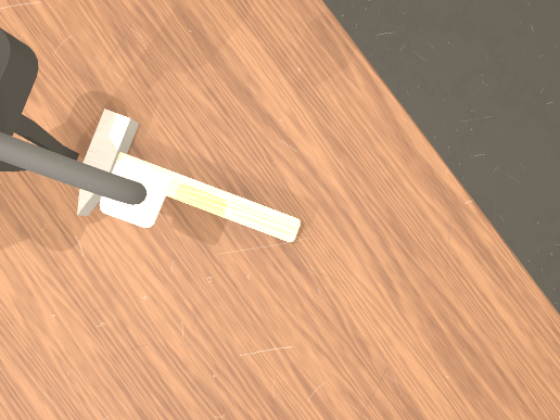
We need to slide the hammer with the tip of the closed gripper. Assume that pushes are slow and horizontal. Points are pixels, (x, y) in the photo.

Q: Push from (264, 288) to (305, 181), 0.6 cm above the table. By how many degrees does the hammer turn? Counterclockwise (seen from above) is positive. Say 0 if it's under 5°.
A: 21
